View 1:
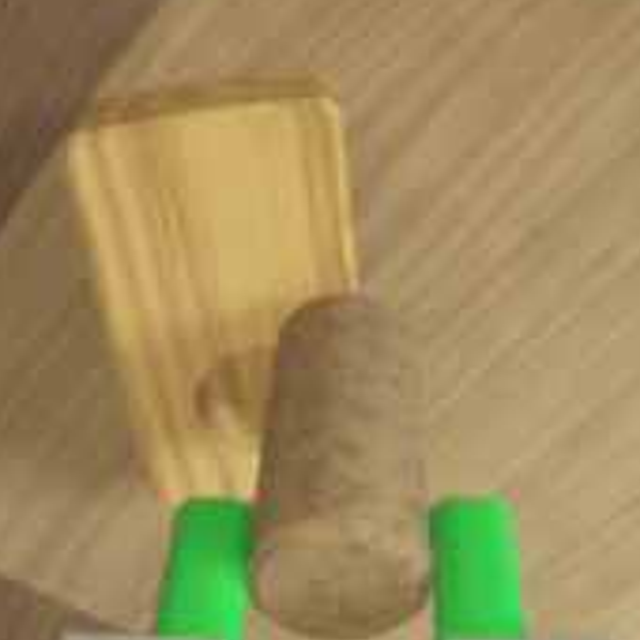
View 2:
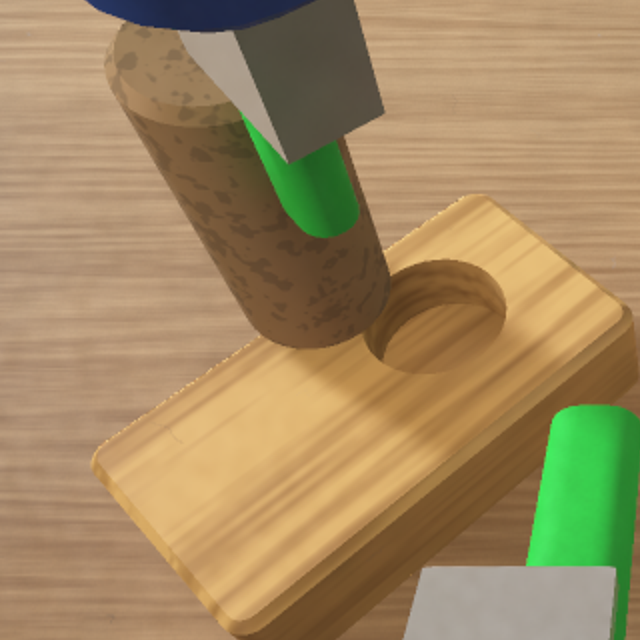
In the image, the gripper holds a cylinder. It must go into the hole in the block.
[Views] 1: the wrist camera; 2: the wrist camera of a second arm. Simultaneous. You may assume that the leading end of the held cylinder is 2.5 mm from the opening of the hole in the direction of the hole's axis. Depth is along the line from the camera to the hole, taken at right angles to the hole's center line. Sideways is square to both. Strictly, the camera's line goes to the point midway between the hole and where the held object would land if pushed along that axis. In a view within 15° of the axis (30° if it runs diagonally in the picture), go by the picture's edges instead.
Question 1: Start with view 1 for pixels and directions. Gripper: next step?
Swing the cylinder's back end 6° to the right, pivoting on its tip. Move the cylinder 18.9 mm to the left and 14.3 mm further from the camera. Then slide it straight in.
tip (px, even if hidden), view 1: (346, 346)
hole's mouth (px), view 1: (262, 402)
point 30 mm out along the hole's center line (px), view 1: (265, 495)
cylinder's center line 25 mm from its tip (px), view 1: (343, 422)
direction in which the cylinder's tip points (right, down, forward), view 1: [0.00, -0.69, 0.72]
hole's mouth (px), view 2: (434, 314)
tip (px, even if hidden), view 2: (319, 293)
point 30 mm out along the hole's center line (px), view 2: (395, 215)
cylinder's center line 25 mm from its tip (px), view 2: (285, 217)
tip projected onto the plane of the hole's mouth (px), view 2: (323, 300)
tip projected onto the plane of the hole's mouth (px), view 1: (345, 340)
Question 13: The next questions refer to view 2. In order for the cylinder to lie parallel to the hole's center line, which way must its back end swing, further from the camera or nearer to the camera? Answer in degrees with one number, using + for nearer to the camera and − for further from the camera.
-6
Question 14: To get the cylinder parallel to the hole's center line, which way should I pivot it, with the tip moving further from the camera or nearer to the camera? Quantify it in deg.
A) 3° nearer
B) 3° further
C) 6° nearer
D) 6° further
C
